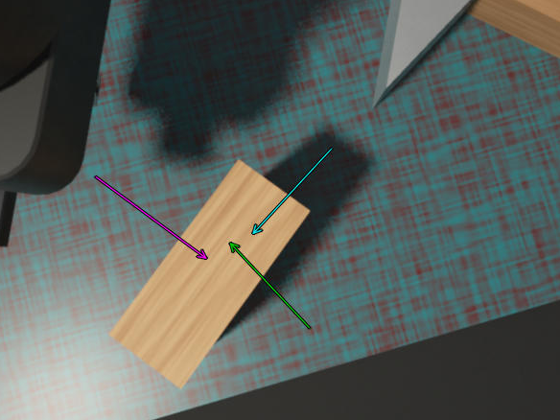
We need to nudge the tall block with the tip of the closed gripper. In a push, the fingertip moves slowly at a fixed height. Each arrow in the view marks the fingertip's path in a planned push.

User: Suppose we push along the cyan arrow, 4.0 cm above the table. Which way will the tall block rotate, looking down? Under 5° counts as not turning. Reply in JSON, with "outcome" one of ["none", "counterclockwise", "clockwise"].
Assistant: {"outcome": "none"}
